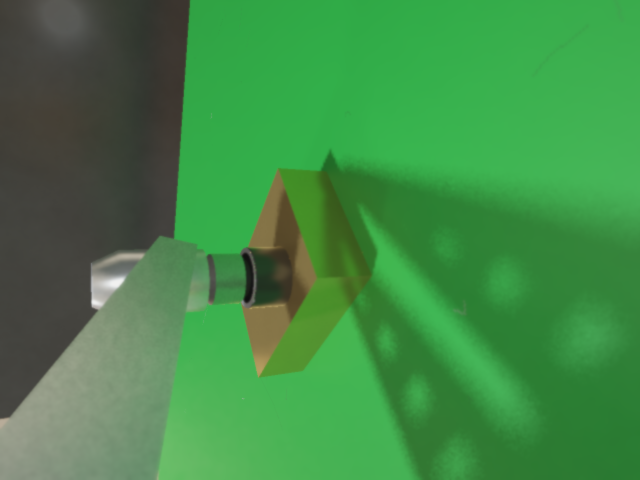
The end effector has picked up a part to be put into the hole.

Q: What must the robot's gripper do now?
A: It's lined up and straight, so slide it straight in.
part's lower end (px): (245, 277)
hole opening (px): (245, 277)
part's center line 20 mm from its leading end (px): (182, 280)
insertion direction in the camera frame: [0.89, -0.01, 0.45]
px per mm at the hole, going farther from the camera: 1.0
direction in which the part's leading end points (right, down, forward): [0.89, -0.01, 0.45]
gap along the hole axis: 0 mm
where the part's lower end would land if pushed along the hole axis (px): (245, 277)
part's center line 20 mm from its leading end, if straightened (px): (182, 280)
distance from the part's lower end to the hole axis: 0 mm
